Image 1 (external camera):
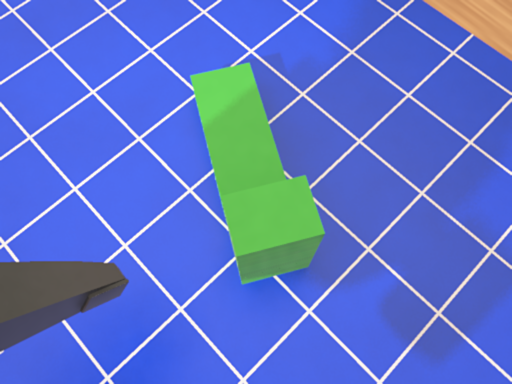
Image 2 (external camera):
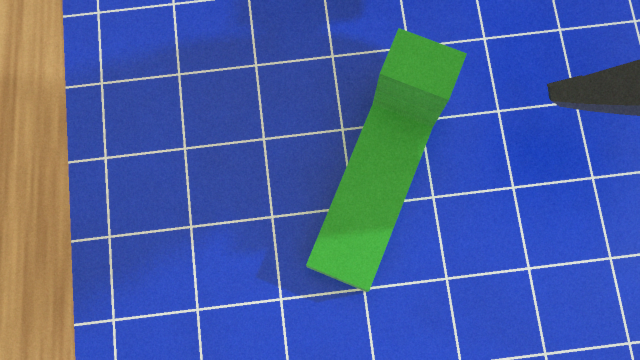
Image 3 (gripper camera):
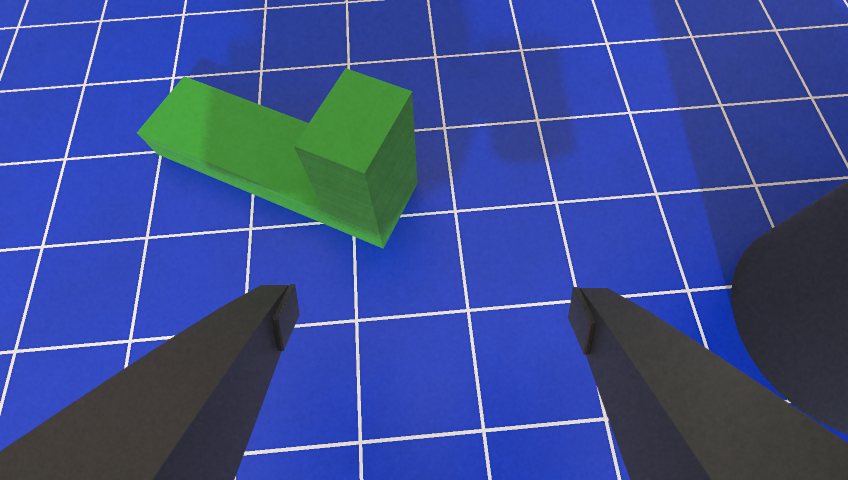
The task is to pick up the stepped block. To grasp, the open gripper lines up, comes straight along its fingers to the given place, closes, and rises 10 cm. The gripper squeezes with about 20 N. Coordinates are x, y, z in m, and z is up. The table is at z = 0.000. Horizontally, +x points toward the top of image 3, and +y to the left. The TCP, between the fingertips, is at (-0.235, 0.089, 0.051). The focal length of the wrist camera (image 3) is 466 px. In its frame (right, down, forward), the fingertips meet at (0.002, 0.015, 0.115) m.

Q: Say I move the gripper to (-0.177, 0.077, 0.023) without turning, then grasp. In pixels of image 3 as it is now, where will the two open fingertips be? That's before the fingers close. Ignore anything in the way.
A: (368, 162) and (559, 163)

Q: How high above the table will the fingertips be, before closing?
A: 0.023 m

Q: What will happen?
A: A finger hits the stepped block on the way in.
